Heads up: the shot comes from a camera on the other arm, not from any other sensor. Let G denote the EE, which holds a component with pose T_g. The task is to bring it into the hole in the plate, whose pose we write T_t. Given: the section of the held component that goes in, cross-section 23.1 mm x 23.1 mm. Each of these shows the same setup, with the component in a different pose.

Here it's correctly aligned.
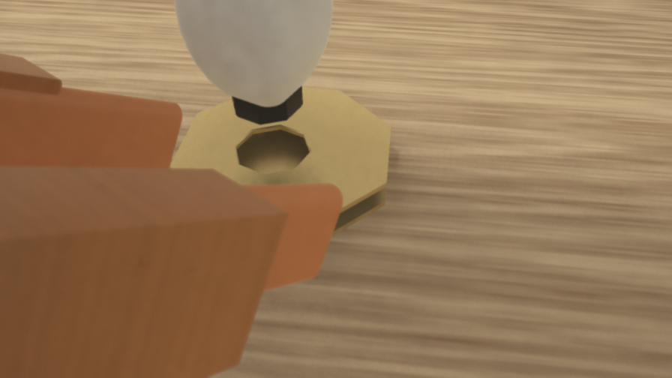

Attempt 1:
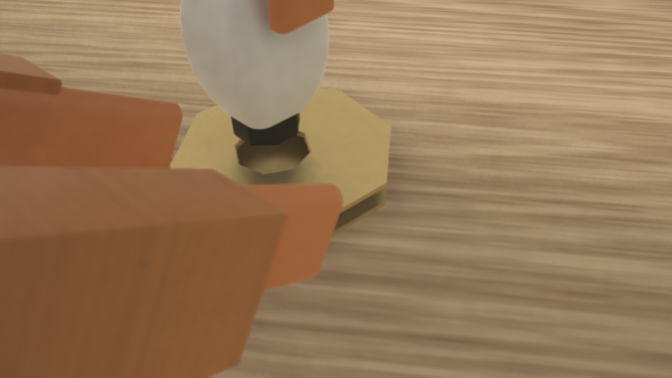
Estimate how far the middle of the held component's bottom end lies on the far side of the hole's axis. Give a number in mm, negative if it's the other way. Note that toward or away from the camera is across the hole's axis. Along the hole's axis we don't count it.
2.5
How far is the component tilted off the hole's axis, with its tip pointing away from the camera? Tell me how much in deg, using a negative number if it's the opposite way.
-5
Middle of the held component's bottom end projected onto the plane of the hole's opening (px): (269, 144)

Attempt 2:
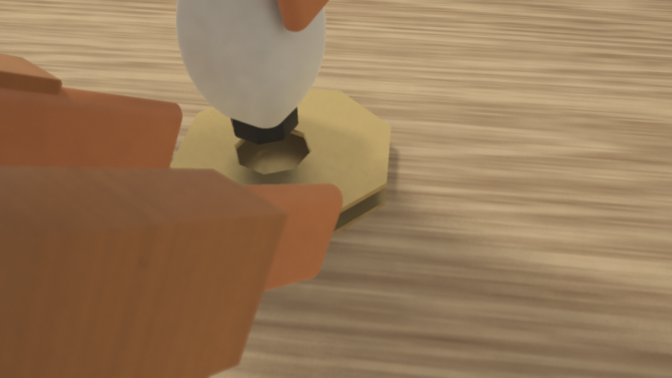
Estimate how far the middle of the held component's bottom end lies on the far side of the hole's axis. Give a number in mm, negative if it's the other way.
3.3
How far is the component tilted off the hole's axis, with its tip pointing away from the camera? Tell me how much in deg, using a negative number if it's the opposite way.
0
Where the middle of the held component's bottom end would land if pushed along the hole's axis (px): (266, 143)

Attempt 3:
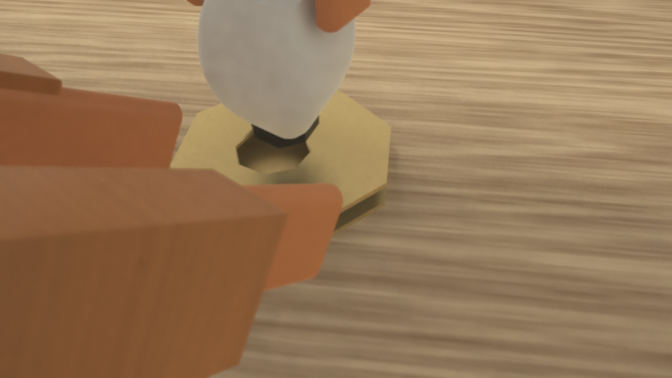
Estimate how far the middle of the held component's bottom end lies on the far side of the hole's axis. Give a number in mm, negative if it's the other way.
-1.5
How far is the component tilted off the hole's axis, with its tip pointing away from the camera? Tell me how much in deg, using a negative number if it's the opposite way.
14
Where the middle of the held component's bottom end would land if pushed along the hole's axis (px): (286, 149)

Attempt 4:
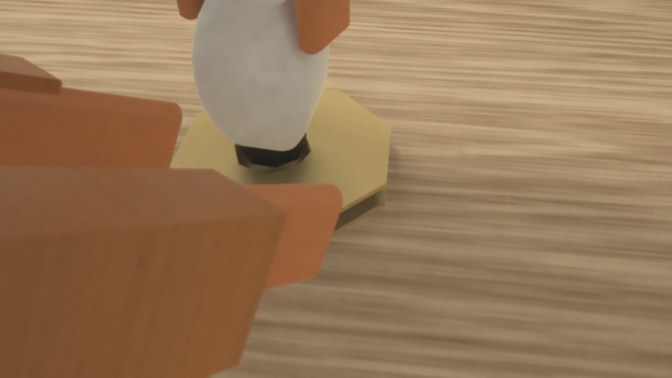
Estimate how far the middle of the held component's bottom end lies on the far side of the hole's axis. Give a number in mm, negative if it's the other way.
0.5
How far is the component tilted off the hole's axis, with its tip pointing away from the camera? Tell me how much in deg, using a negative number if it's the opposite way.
0
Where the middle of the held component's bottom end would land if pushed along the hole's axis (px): (273, 147)

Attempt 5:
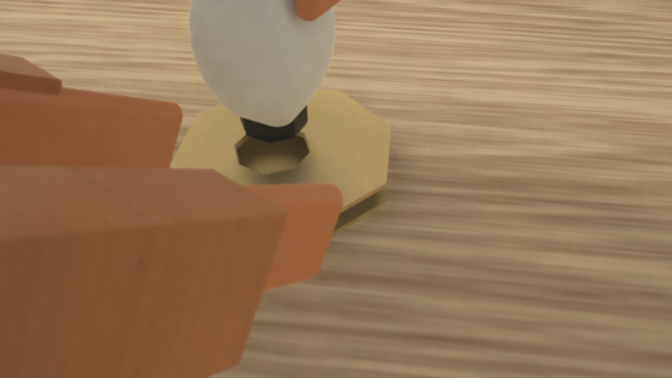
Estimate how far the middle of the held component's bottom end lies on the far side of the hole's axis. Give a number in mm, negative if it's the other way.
5.2
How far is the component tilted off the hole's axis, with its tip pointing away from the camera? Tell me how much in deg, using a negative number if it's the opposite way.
0
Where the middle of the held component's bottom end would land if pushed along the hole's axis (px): (276, 139)

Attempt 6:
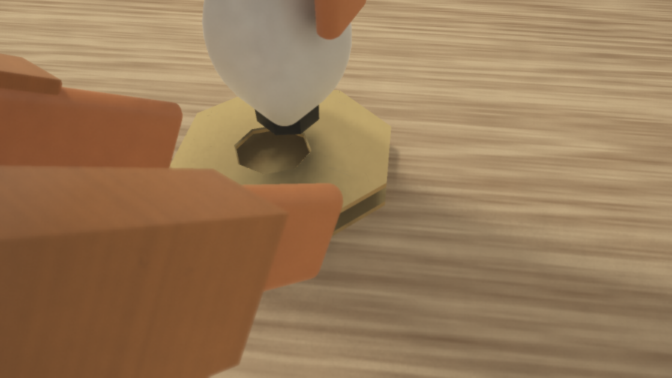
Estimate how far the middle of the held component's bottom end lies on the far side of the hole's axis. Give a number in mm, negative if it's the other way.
10.8
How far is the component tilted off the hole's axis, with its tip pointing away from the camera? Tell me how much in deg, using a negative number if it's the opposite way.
11
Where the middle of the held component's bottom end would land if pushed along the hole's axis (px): (290, 128)

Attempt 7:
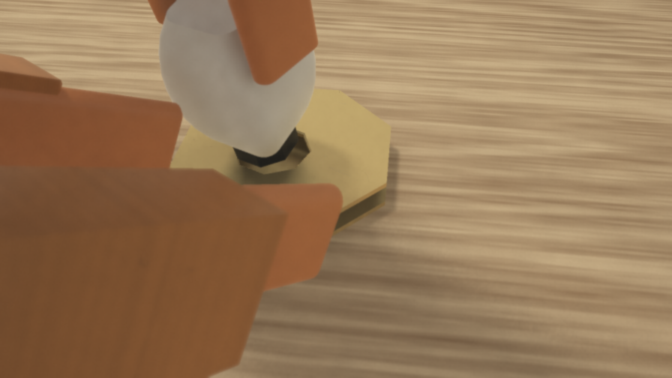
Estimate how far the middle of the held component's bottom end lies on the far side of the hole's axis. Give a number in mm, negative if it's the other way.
0.4
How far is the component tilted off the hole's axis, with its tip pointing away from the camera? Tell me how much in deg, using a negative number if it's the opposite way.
11
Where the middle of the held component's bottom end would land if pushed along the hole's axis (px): (267, 147)
